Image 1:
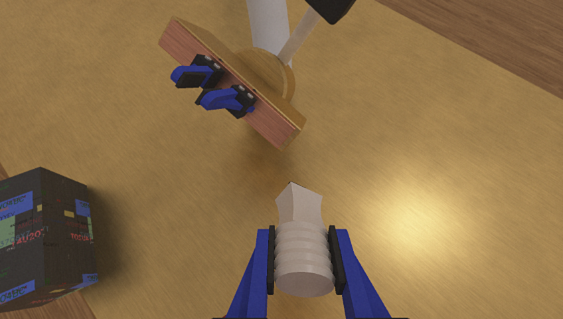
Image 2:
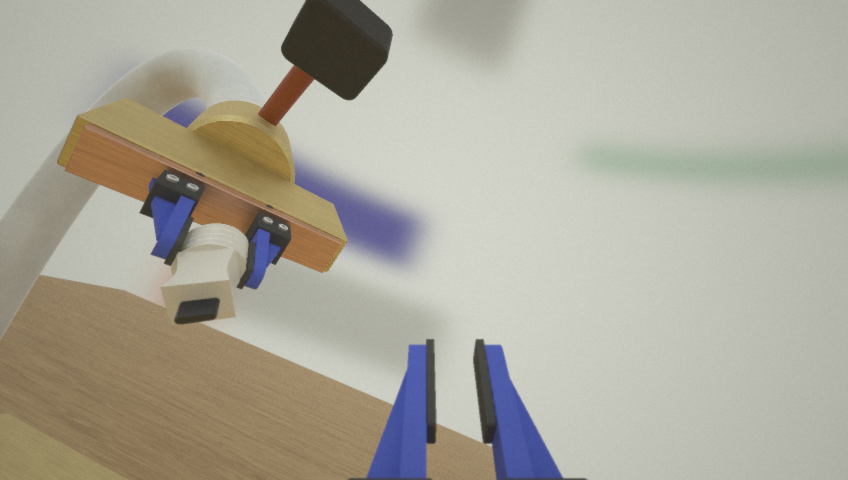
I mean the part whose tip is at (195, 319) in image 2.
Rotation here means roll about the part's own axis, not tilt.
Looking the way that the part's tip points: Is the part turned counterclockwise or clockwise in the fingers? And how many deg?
clockwise, 32°
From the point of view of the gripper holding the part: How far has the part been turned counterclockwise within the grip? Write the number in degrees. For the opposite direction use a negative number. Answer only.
-32
